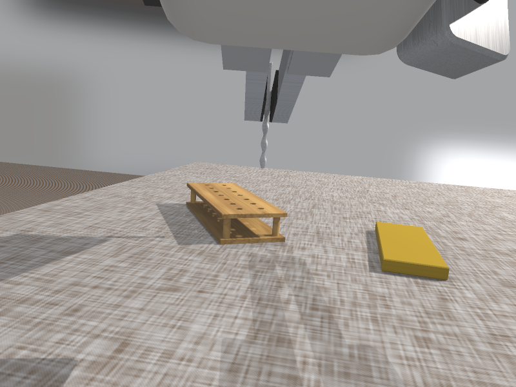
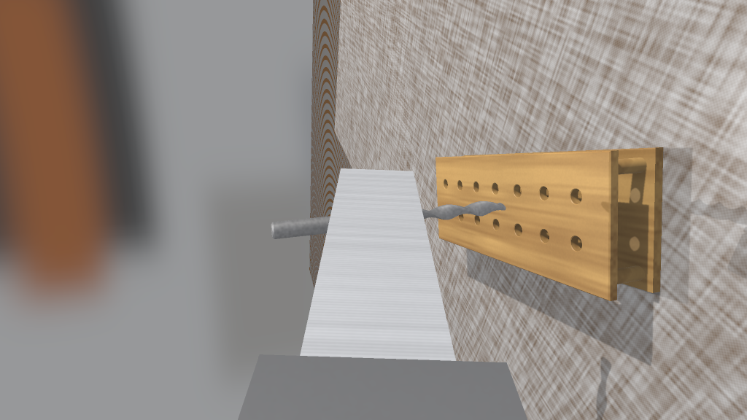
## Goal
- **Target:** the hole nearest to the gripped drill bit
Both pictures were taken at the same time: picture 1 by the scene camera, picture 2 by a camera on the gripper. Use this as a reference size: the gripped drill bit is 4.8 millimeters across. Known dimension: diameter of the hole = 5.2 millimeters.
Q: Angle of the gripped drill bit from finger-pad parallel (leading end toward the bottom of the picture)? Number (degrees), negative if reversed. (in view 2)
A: 0
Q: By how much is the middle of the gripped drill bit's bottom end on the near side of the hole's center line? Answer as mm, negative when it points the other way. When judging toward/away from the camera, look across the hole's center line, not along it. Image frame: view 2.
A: 0
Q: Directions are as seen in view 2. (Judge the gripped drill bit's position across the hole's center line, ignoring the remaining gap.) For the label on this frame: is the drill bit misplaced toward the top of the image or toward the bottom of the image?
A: Bottom
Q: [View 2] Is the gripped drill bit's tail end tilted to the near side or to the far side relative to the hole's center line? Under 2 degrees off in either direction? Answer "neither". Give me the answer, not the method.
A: neither
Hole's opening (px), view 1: (260, 208)
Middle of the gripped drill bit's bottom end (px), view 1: (262, 168)
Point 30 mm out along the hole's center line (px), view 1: (263, 167)
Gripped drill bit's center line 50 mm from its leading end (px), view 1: (267, 96)
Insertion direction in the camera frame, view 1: [-0.07, 0.98, 0.18]
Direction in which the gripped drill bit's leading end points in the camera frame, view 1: [-0.07, 0.98, 0.18]
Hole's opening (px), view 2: (575, 196)
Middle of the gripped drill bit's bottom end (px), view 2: (501, 206)
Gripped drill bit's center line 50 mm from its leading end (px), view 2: (350, 222)
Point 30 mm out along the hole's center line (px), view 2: (498, 204)
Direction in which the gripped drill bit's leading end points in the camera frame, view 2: [0.95, -0.09, 0.29]
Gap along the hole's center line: 29 mm
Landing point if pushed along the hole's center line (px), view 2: (576, 198)
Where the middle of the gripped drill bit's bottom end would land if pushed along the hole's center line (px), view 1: (259, 208)
